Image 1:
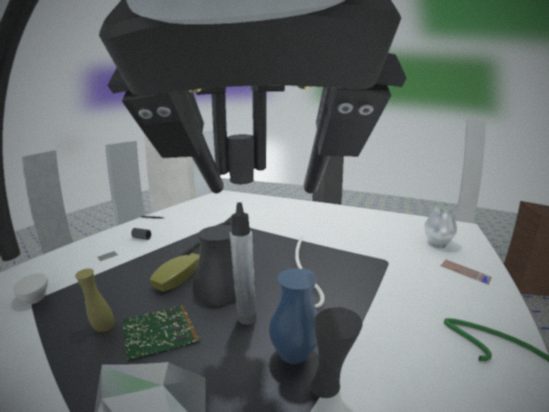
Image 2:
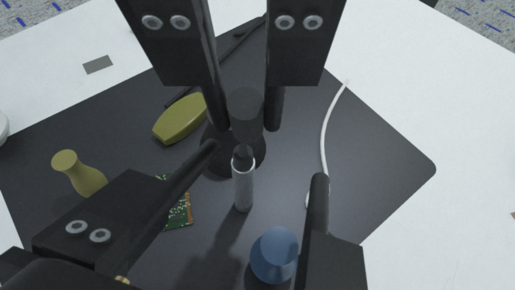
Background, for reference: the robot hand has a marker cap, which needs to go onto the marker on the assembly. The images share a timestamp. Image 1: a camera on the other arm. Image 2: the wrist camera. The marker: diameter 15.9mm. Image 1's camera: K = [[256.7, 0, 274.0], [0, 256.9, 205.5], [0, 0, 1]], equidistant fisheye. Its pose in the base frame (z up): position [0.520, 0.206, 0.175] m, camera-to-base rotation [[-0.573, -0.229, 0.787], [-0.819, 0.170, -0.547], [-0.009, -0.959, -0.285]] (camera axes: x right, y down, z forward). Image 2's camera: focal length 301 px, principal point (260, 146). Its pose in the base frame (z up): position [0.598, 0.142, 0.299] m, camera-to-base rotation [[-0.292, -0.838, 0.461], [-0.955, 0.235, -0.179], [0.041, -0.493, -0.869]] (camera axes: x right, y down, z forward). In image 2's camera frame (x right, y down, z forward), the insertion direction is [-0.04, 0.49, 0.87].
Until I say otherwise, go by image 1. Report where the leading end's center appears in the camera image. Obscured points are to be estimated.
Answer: (242, 180)

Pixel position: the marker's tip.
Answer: (239, 202)

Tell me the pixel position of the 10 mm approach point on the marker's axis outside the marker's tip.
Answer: (238, 190)

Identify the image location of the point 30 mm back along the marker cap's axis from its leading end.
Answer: (240, 143)

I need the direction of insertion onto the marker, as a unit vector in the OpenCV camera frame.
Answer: [0.01, 0.96, 0.28]

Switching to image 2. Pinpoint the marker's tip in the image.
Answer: (242, 145)

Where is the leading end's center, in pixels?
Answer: (247, 129)

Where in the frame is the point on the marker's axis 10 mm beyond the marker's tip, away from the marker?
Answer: (242, 137)

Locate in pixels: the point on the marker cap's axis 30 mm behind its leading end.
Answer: (245, 107)

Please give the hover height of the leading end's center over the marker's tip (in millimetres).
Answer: 17.7 mm

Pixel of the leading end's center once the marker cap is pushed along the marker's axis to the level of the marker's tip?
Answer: (247, 143)

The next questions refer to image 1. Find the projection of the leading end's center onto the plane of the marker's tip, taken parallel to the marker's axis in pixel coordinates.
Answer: (242, 201)

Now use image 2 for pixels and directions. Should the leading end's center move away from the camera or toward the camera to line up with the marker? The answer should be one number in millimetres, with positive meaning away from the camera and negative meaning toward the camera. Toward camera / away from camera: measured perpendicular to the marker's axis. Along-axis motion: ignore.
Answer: -1.6

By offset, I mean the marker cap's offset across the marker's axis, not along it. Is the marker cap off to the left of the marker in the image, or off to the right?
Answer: It's off to the right.

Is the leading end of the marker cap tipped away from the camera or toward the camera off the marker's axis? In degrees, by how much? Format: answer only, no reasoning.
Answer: Away, 10 deg

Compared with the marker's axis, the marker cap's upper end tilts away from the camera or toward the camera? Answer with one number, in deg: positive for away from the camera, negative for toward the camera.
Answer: -10

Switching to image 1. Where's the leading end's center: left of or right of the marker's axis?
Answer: Right

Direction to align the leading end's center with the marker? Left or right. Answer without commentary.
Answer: Left

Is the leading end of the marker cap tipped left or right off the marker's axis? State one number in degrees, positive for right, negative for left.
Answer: +1
